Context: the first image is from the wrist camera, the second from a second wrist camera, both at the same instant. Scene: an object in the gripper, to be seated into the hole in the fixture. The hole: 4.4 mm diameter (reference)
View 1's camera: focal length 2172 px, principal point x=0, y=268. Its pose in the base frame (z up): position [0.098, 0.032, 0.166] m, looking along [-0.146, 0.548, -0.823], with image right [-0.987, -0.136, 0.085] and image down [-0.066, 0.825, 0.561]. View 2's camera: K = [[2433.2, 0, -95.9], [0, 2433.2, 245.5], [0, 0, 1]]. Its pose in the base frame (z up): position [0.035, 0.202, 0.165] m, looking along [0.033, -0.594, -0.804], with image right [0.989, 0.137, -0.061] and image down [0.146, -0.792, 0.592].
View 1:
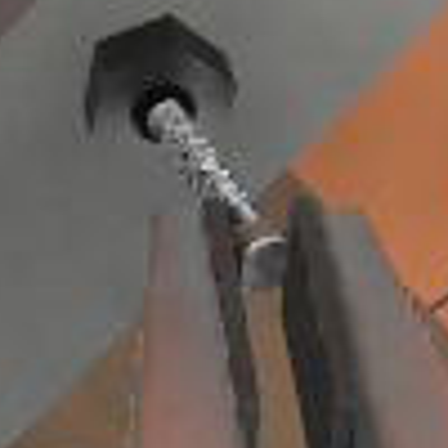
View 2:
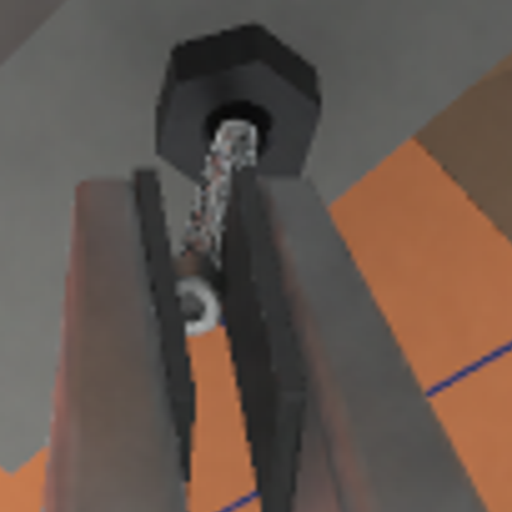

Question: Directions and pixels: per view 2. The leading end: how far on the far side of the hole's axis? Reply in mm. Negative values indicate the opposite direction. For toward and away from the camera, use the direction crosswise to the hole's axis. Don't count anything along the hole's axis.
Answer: 0
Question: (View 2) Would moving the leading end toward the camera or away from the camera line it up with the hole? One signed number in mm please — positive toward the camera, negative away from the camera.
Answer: 0
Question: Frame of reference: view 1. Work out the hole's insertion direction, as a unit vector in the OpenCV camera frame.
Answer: [-0.08, -0.56, 0.82]
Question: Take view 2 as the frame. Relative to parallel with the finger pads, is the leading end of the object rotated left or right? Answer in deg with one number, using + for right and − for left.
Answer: 16
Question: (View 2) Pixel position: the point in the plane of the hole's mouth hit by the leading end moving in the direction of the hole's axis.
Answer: x=237, y=132
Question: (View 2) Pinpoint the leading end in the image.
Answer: x=238, y=135
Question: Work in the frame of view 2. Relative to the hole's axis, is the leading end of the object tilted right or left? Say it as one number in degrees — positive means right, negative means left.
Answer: 11
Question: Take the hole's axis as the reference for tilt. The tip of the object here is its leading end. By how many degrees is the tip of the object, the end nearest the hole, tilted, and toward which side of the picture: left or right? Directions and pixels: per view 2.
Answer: 11° to the right
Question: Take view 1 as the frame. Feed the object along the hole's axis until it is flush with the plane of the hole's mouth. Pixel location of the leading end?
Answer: x=164, y=113
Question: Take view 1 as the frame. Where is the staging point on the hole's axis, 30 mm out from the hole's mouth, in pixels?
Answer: x=231, y=346
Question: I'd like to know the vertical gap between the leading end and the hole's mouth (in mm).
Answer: 0 mm
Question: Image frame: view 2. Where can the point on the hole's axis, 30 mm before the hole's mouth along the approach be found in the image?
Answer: x=264, y=412
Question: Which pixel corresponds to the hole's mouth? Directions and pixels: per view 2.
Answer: x=238, y=132
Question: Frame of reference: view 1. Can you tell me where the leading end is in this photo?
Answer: x=165, y=116
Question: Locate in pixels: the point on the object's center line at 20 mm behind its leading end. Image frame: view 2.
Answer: x=188, y=302
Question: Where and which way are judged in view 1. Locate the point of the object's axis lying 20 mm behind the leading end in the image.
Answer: x=265, y=261
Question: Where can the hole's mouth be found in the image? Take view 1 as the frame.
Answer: x=163, y=113
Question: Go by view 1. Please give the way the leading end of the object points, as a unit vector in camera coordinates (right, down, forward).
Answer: [-0.29, -0.55, 0.78]
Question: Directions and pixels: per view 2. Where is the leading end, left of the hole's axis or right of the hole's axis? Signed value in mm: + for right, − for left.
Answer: 0
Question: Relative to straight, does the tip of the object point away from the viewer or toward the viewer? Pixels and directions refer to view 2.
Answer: away
